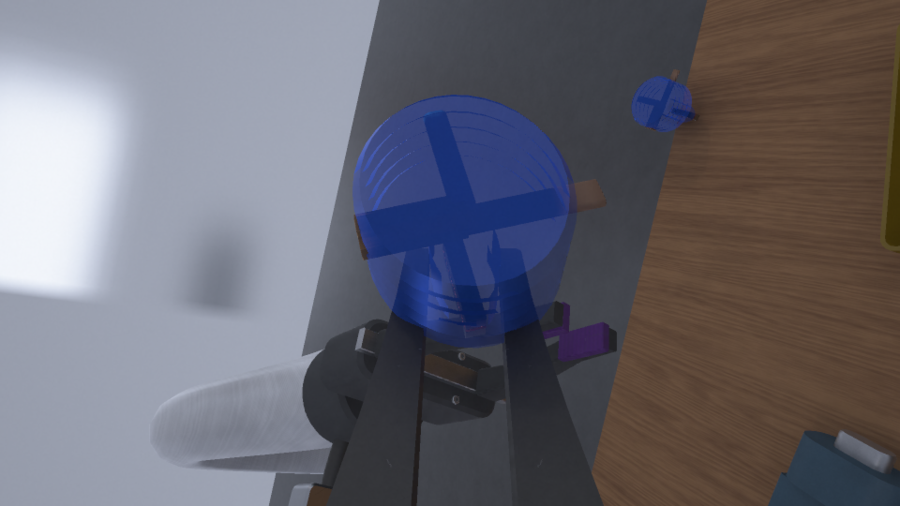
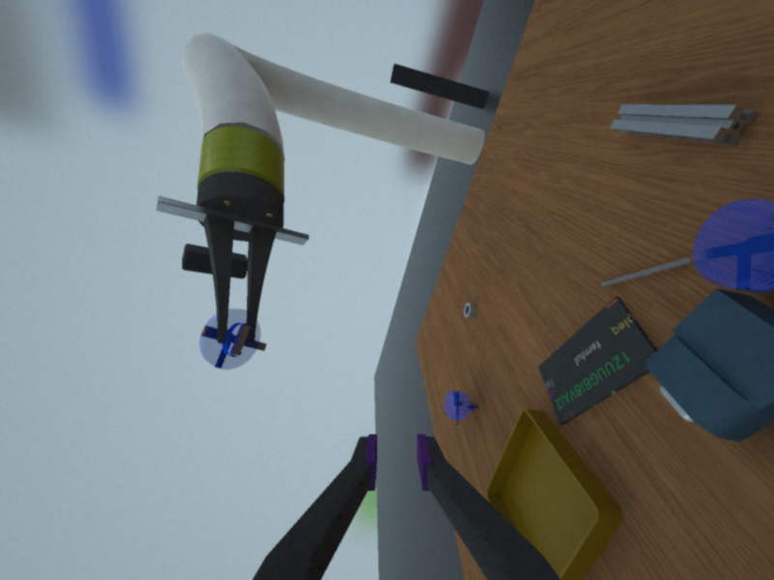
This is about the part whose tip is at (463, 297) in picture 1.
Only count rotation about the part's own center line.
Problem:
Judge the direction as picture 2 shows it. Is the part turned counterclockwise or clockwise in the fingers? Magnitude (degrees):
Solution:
Clockwise, 14°
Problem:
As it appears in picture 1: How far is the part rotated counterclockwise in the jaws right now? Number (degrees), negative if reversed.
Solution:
14
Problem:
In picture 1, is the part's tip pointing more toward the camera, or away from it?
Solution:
Away
